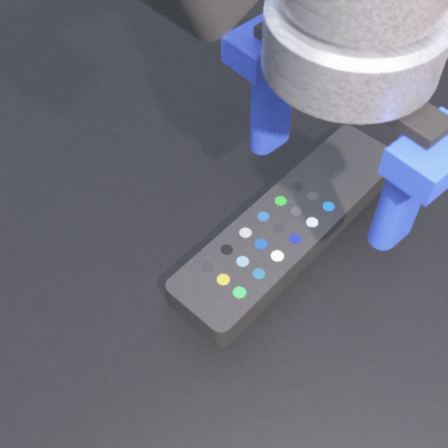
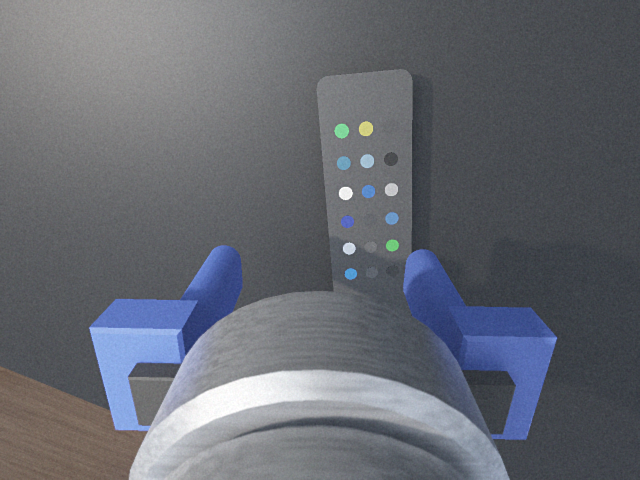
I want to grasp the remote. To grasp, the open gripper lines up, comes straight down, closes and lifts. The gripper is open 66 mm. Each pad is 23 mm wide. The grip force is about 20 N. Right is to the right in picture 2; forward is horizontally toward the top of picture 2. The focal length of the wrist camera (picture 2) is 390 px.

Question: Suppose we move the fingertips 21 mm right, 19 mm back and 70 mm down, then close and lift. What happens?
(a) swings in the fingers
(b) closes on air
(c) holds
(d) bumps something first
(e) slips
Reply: c
